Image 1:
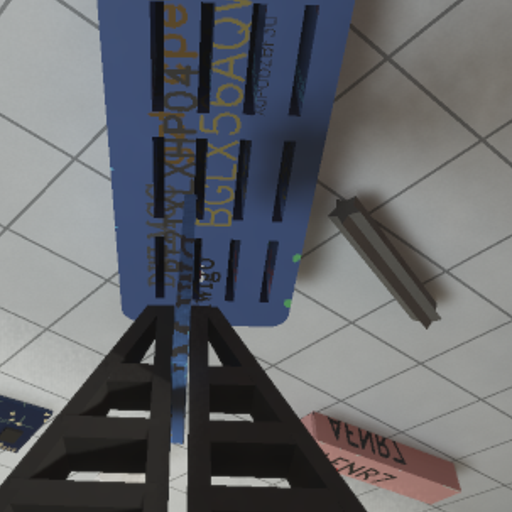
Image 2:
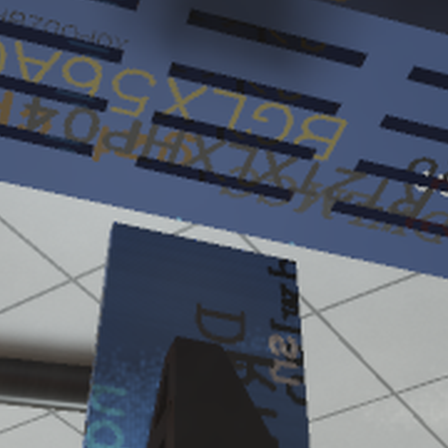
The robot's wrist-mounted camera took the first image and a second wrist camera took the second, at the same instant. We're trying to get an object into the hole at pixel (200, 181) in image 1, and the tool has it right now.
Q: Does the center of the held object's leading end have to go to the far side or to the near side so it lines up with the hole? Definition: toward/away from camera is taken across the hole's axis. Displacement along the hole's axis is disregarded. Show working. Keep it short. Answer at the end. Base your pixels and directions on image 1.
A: Image 1: leading end at [189, 238], hole at [200, 181]
Image 2: leading end at [203, 245], hole at [234, 136]
Let g be the gap along the axis, d the offset away from image 1's camera, and s the offset to the right in image 1
s ≈ -1.9 mm
In image 1 it looks 10.9 mm out along the axis: 0.7 g + 0.72 d + 0.01 s = 10.9
In image 2 it looks -4.2 mm across the axis (right is positive): 0.95 d + 0.32 s = -4.2
Solving: g = 19.5 mm, d = -3.8 mm
Answer: Far side
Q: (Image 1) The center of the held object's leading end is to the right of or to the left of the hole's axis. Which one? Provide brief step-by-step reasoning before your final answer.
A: Leading end at [189, 238], hole at [200, 181]
Gap along the axis ≈ 19.6 mm
Pushed straight in, it lands at [191, 168]
Its miss has a component of 9.0 px left
Scale that way ≈ 4.63 px/mm
Offset = 9.0 / 4.63 = 1.9 mm
Answer: Left
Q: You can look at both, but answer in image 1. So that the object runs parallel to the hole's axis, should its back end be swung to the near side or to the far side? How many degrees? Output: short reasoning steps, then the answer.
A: If it were straight, the object would be seen about 49° from end-on
It's seen about 49° from end-on
Its back end leans 49 - 49 = 0°
Answer: 0°
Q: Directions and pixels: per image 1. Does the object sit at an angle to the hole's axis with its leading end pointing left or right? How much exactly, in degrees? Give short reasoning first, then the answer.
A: Leading end at [189, 238]
30 mm back along its center line: [179, 393]
If it were straight, that would be at [183, 394]
The difference has a component of 4.8 px left
At about 6.69 px/mm, that's 4.8 / 6.69 = 0.7 mm
Its back end leans asin(0.7 / 30) = 1° that way, so its leading end points right
Answer: Right, 1°
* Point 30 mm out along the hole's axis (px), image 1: [198, 298]
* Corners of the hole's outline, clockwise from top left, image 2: [154, 110], [317, 149], [311, 160], [150, 123]
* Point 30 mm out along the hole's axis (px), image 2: [238, 310]
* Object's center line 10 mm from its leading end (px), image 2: [202, 312]
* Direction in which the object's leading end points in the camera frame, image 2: [0.04, -0.64, 0.77]
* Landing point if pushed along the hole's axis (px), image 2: [205, 140]
